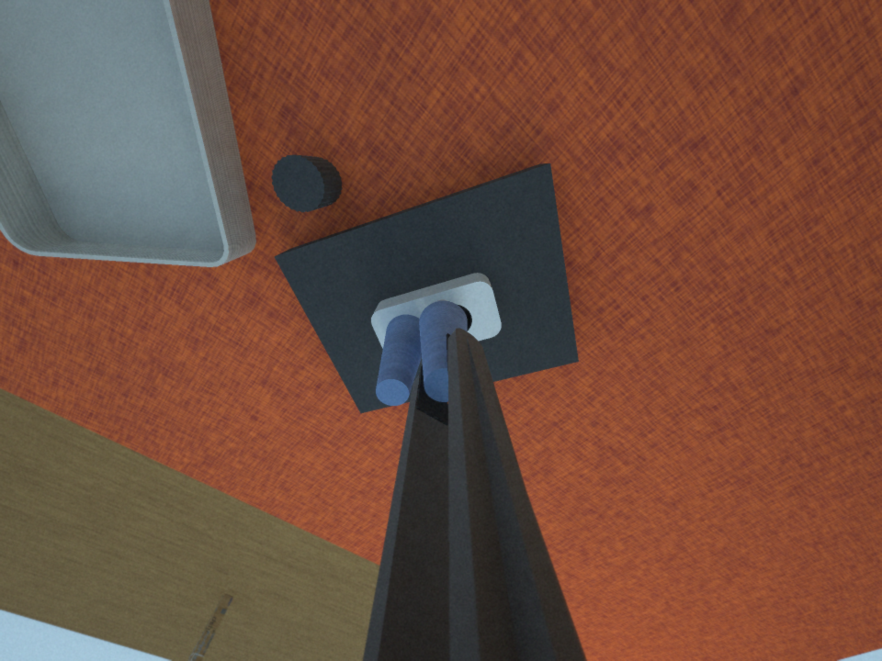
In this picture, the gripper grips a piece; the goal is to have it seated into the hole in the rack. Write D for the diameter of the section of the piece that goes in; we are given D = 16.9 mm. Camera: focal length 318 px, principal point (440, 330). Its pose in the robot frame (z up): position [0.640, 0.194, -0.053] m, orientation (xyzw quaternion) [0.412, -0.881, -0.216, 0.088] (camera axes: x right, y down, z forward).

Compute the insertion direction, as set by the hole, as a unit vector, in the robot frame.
[0.00, 0.00, -1.00]
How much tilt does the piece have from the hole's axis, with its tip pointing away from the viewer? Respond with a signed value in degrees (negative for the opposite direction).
+2
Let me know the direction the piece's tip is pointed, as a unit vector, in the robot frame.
[-0.01, 0.04, -1.00]
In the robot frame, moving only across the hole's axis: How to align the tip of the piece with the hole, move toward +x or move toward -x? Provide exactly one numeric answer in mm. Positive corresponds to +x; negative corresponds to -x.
-9
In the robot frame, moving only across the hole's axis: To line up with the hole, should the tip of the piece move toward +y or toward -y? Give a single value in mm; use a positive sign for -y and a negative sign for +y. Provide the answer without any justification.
+1
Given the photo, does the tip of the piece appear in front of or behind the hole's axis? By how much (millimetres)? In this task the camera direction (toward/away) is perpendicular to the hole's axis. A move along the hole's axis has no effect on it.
In front, 6 mm
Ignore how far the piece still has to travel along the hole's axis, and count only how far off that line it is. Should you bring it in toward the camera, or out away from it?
Out away from it
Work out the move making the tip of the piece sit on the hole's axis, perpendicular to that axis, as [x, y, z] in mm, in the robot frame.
[-9.0, -0.9, 0.0]
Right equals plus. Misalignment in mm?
-6 mm
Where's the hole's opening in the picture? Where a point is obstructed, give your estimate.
(454, 320)
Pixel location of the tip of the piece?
(443, 313)
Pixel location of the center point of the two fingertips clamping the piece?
(446, 358)
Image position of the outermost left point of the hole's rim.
(437, 320)
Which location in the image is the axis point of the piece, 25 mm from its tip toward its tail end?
(443, 332)
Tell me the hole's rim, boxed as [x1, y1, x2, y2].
[437, 305, 470, 335]
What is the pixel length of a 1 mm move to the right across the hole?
1.7
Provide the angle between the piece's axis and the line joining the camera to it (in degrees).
22°
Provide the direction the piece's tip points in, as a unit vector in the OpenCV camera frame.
[0.00, -0.42, 0.91]
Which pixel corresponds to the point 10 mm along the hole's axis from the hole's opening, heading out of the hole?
(454, 328)
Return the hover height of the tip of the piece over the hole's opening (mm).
4 mm
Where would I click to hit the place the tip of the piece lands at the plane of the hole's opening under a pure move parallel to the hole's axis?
(443, 310)
